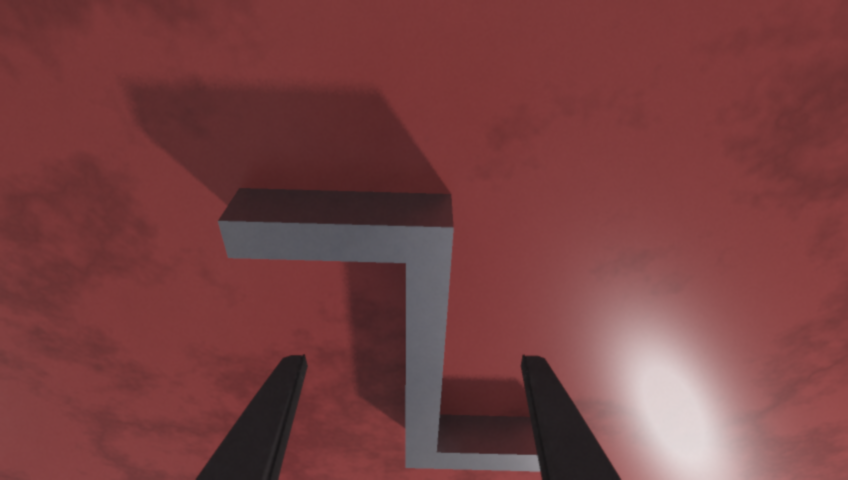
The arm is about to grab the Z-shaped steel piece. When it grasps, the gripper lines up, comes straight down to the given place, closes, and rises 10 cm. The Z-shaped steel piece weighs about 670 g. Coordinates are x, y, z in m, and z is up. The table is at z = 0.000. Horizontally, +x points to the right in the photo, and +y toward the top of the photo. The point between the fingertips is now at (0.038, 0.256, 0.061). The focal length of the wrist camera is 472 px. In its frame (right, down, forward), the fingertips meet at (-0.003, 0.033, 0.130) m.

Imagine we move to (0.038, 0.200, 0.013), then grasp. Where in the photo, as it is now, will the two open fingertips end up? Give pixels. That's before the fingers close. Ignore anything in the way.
(349, 355) and (487, 355)

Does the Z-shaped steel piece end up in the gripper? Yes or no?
Yes

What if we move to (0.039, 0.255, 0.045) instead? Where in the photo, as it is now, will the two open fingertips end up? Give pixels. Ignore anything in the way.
(321, 319) and (516, 319)

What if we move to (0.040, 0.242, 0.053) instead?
(324, 370) and (518, 371)

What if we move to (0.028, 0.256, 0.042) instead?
(284, 311) and (476, 311)

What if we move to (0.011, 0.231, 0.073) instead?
(216, 449) and (421, 450)

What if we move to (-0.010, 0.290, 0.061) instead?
(79, 261) and (330, 261)

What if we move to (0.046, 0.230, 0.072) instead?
(339, 449) and (544, 450)

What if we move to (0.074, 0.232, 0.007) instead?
(432, 292) and (582, 292)
